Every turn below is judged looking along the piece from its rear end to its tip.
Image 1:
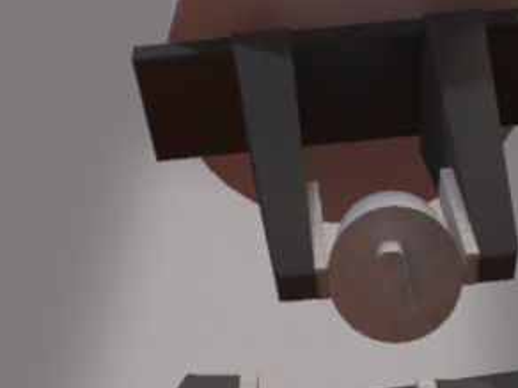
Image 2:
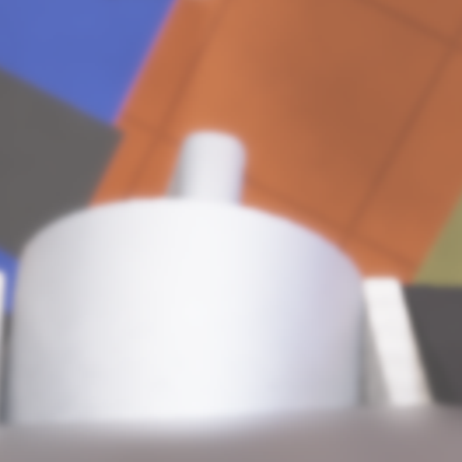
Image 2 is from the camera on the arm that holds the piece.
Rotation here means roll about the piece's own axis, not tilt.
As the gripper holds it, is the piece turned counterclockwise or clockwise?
Clockwise
